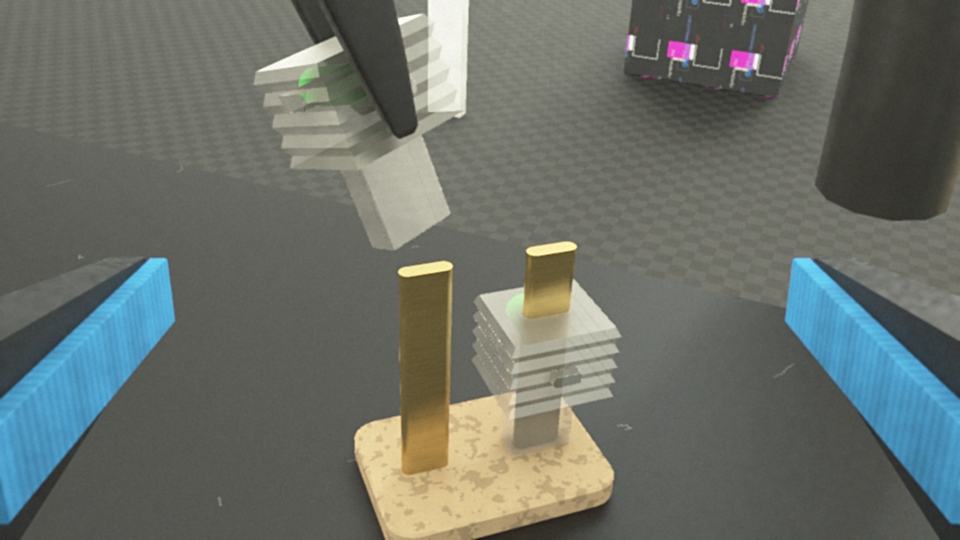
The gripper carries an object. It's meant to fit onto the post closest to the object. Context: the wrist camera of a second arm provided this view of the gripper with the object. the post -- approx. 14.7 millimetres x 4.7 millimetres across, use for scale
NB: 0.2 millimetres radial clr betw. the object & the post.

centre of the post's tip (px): x=425, y=268
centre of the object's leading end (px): x=412, y=231
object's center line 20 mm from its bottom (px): x=383, y=158
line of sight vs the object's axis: 71 deg
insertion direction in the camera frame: [-0.03, 0.86, 0.51]
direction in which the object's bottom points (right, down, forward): [0.31, 0.87, 0.39]
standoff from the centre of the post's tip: 13 mm
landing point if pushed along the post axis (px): x=412, y=276
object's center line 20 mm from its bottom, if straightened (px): x=411, y=157
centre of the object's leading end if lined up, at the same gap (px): x=425, y=223

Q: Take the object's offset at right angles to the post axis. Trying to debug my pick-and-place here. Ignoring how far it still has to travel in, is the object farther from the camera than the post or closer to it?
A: Closer

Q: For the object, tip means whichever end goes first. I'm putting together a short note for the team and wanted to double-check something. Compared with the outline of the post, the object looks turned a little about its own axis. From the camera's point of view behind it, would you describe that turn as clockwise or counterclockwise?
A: Counterclockwise

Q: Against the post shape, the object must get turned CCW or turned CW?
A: CW

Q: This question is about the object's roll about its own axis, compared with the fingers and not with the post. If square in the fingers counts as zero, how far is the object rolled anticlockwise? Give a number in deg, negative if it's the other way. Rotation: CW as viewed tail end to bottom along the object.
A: 23

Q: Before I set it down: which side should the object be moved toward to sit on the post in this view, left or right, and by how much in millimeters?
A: Right, 3 millimeters

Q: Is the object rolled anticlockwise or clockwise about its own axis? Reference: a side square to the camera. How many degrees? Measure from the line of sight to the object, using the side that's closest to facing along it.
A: anticlockwise, 32 deg

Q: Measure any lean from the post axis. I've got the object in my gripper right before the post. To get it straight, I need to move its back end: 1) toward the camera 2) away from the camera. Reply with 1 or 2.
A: 1

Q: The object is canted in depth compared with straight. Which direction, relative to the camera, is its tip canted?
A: Toward the camera

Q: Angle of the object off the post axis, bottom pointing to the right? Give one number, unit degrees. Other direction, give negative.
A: 20

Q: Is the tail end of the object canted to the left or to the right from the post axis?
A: left
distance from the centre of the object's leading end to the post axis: 5 mm
